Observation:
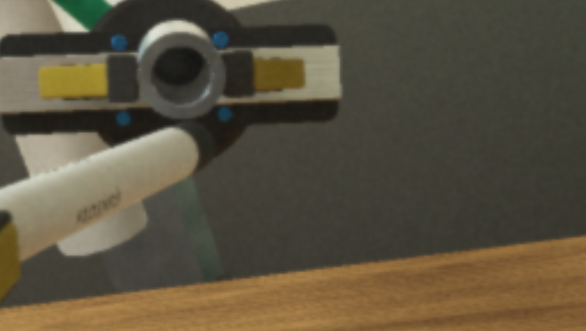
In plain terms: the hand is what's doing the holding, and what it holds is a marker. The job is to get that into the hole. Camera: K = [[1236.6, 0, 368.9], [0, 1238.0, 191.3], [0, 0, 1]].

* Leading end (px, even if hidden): (192, 145)
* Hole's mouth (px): (181, 75)
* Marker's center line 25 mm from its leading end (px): (156, 161)
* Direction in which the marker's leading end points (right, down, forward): [0.17, -0.17, 0.97]
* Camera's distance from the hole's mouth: 29.1 cm
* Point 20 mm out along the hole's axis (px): (184, 85)

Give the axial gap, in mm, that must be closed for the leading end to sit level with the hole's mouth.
Can't tell exactly when looking along the axis: about 0 to 6 mm. A look from the side would settle it.
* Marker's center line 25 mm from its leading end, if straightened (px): (196, 165)
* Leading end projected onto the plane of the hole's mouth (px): (191, 144)

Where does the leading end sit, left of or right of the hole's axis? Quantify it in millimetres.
2 mm right

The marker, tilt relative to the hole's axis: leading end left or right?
Right

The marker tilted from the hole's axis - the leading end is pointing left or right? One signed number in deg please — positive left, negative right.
-20

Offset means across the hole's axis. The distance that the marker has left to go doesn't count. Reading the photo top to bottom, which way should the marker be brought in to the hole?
Toward the top

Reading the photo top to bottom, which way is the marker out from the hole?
Toward the bottom

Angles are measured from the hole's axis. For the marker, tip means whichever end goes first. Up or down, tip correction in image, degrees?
Up 2°

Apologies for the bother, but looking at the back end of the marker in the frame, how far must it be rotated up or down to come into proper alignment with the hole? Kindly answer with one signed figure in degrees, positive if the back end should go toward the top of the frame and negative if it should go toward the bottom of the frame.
-2°
